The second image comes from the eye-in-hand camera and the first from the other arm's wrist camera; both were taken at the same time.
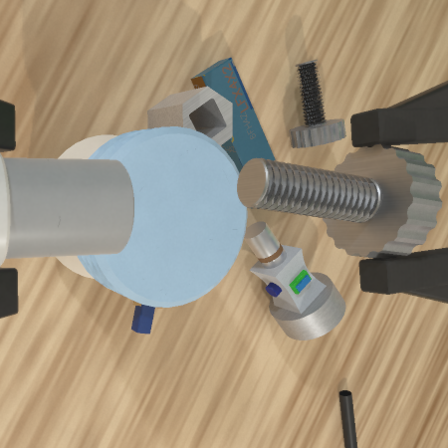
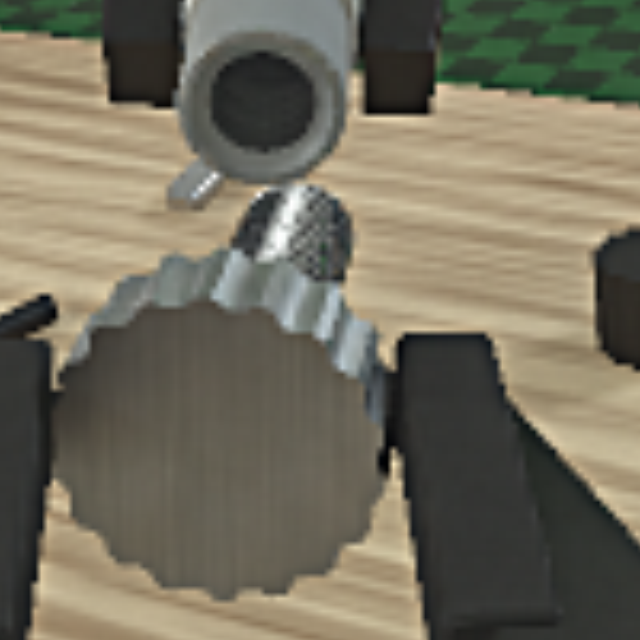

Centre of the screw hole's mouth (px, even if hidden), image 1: (115, 207)
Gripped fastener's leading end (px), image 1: (250, 182)
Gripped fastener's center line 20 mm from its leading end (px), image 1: (331, 195)
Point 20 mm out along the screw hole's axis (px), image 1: (212, 205)
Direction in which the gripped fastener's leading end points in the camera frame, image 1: [-0.93, -0.09, -0.35]
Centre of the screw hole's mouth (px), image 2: (261, 109)
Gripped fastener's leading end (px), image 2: (298, 233)
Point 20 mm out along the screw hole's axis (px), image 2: (251, 192)
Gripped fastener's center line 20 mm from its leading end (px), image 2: (256, 342)
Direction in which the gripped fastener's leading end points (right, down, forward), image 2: [0.15, -0.39, 0.91]
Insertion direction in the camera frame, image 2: [0.02, -0.40, 0.92]
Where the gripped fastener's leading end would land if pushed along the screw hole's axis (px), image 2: (307, 108)
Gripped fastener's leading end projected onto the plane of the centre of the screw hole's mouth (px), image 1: (115, 182)
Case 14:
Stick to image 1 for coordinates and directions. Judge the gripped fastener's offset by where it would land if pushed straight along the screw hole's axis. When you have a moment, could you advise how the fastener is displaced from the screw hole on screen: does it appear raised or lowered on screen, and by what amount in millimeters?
Raised, 4.4 mm
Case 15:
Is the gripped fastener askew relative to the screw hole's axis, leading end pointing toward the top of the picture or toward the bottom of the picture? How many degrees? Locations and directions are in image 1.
7° up
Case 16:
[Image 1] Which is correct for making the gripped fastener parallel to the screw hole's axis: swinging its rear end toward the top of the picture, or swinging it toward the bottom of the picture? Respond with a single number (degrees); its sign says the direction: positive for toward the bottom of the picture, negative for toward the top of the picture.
-7
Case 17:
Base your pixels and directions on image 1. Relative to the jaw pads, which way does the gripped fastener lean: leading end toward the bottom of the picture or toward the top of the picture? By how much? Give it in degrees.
11° up
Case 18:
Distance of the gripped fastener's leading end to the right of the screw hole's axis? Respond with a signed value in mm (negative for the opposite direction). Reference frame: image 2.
4.4
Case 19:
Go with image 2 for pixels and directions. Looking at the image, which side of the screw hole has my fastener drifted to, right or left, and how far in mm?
Right, 4.4 mm
